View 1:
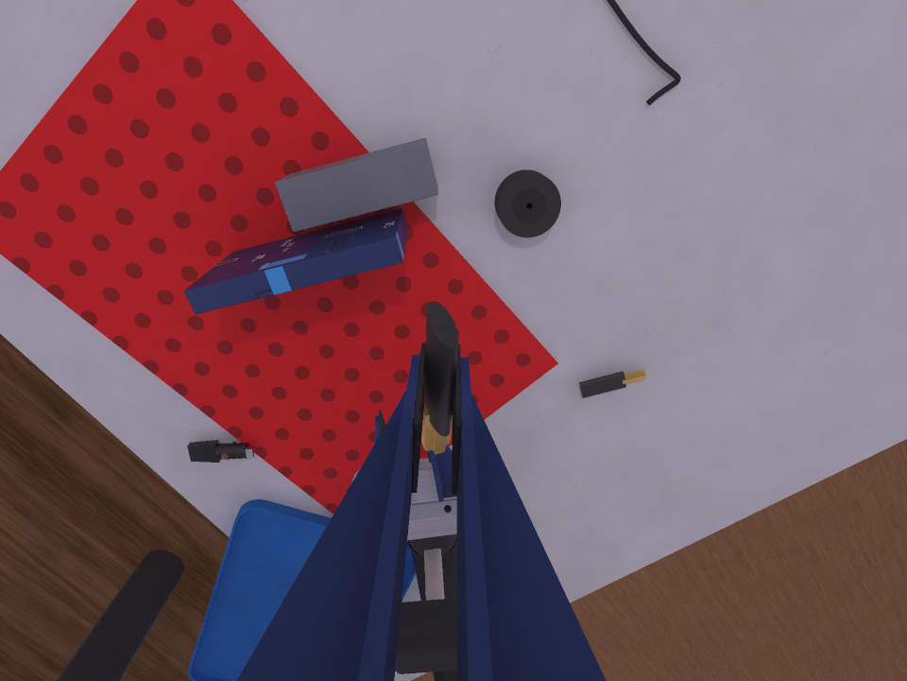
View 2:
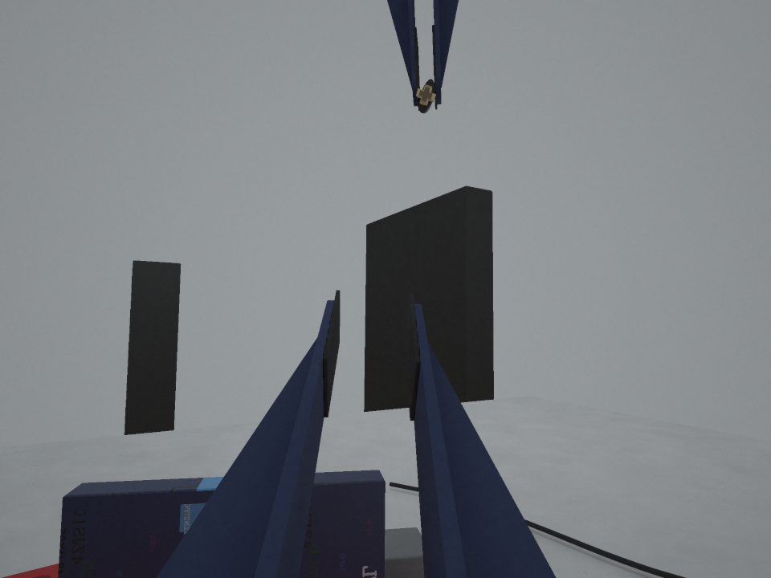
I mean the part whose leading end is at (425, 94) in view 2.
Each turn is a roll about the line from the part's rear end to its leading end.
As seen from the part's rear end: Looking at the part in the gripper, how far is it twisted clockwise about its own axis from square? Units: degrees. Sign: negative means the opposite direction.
-21

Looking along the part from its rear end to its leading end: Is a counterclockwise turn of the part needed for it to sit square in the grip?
No

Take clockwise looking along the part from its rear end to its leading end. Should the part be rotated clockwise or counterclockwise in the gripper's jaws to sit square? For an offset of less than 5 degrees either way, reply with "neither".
Clockwise
